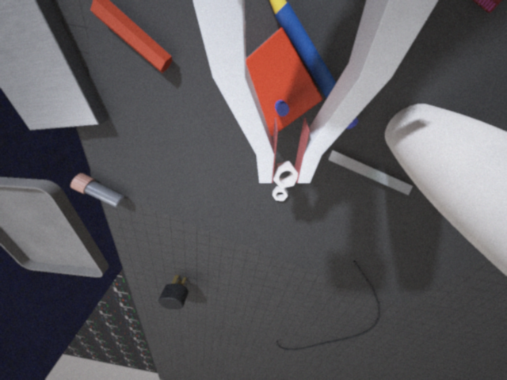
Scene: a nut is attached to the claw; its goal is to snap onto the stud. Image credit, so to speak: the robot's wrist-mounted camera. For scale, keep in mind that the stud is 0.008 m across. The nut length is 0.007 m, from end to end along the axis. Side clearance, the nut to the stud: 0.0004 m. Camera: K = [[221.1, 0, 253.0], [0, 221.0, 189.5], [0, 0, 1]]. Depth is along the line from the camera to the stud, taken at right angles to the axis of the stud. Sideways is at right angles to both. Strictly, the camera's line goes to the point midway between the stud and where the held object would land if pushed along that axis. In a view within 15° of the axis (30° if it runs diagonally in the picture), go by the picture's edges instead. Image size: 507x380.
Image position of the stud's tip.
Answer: (283, 110)
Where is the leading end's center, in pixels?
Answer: (283, 171)
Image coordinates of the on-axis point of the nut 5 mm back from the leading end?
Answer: (285, 175)
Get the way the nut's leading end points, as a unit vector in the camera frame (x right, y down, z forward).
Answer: [-0.12, -0.53, 0.84]
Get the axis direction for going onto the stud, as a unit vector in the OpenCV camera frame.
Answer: [0.00, -0.50, 0.87]
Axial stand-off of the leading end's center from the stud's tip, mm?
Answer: Unclear when looking along the axis: probably 19 to 34 mm. A look from the side would settle it.
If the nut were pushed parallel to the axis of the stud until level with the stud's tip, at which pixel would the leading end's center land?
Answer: (279, 156)
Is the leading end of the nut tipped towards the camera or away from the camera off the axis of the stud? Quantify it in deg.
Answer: towards, 5.0°
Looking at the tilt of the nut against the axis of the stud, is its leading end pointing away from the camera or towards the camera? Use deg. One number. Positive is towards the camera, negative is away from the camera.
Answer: 5.0
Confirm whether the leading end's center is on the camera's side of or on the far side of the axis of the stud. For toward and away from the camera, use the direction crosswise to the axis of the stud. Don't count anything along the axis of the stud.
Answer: far side
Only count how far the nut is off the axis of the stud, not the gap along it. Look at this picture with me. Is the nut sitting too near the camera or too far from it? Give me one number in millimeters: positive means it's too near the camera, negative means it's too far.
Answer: -27.8 mm
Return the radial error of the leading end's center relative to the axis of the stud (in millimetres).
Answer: 30.7 mm
